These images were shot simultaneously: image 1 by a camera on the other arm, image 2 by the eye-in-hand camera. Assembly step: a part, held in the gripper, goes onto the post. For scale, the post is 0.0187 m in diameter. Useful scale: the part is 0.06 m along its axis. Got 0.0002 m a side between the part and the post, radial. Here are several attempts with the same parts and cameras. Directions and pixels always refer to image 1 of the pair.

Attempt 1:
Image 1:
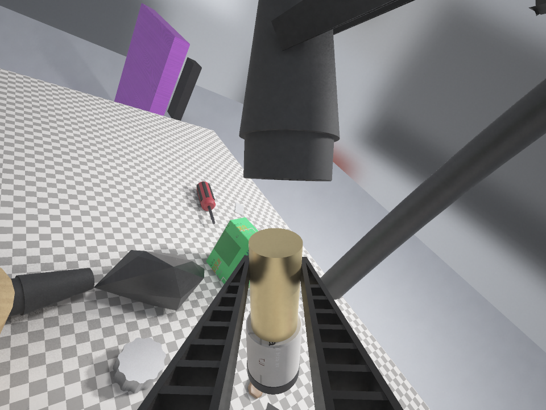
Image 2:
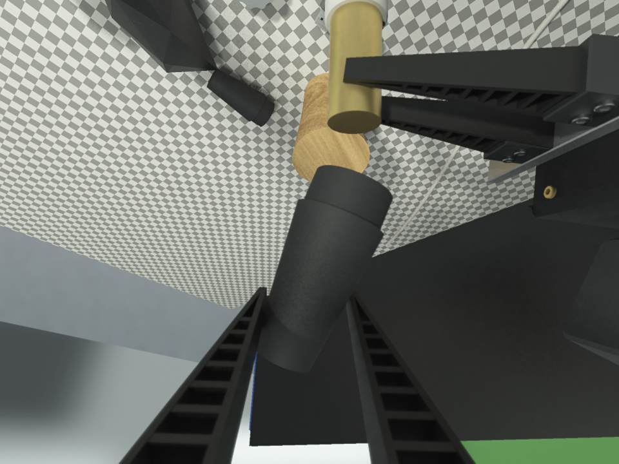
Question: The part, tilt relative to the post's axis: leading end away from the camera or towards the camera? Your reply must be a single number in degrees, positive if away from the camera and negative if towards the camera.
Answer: -21
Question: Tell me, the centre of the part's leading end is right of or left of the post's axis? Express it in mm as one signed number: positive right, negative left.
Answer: 3
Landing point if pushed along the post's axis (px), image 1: (284, 242)
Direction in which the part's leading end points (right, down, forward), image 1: [-0.04, 1.00, 0.08]
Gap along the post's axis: 23 mm

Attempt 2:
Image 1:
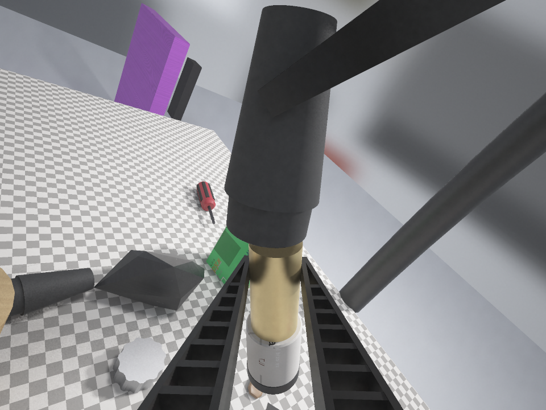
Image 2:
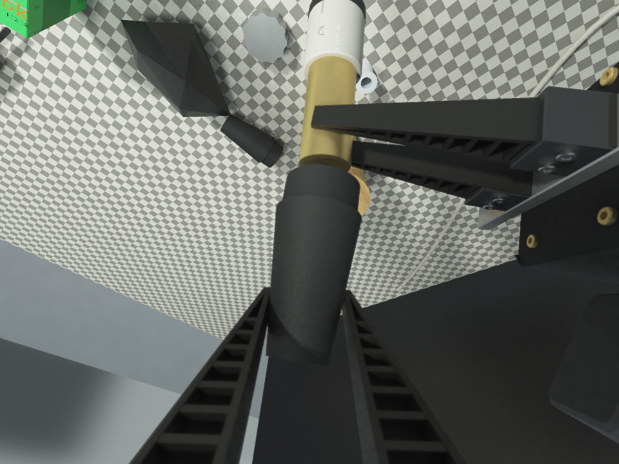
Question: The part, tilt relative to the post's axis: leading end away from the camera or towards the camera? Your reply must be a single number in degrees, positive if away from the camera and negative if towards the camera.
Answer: -3
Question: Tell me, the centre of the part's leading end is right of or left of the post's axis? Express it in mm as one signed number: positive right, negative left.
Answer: -3
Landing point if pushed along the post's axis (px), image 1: (266, 241)
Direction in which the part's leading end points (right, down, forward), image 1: [-0.15, 0.91, 0.39]
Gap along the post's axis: 6 mm

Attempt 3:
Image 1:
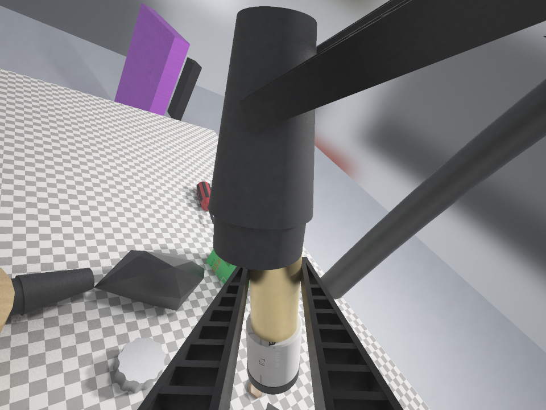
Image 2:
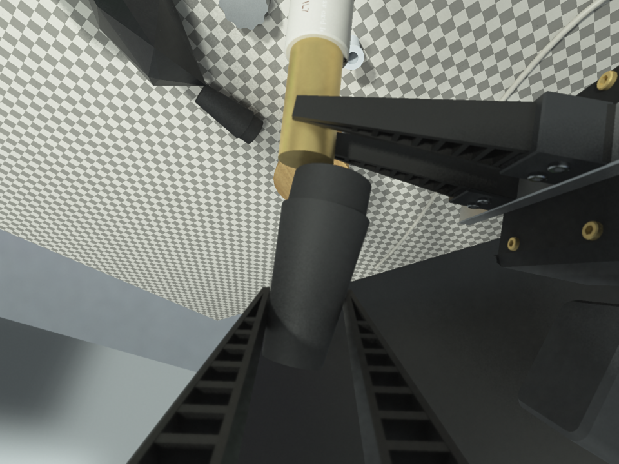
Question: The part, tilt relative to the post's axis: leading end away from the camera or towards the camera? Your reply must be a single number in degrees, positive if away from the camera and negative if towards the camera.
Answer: -7
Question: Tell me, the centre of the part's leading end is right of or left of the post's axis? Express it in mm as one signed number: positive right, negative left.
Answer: -6
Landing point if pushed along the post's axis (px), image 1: (258, 258)
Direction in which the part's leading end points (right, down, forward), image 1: [-0.09, 0.95, 0.31]
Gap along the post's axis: 4 mm

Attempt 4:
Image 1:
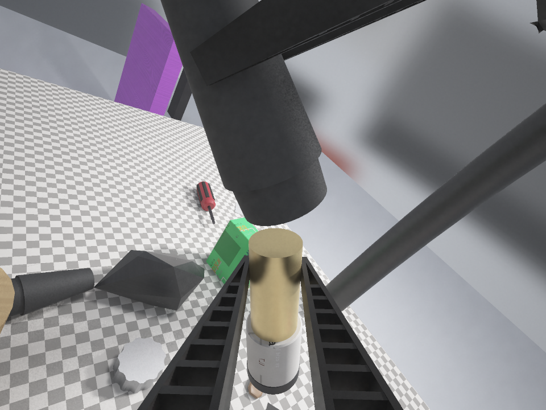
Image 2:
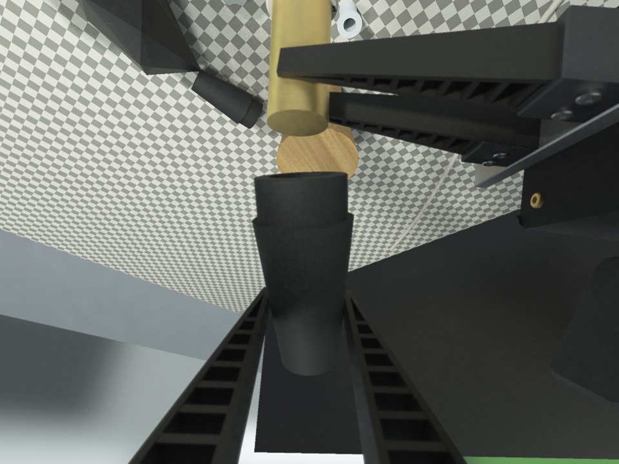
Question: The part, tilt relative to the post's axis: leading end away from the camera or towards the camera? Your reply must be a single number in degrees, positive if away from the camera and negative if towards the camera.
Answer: 3
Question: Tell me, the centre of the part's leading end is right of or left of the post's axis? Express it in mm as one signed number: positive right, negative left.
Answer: 3
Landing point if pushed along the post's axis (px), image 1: (283, 244)
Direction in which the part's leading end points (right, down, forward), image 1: [0.34, 0.83, 0.44]
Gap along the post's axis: 16 mm

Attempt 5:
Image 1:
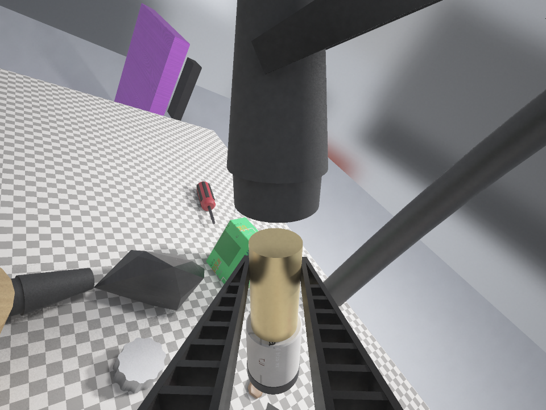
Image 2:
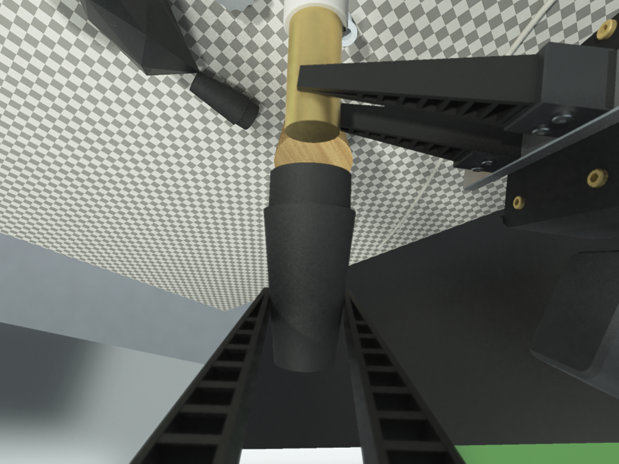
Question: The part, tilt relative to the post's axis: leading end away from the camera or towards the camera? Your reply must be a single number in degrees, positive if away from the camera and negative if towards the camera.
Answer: 0
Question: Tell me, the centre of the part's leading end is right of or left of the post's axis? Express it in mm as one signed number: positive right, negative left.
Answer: 0
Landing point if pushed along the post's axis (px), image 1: (275, 241)
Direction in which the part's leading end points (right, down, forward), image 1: [-0.01, 0.90, 0.43]
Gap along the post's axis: 15 mm
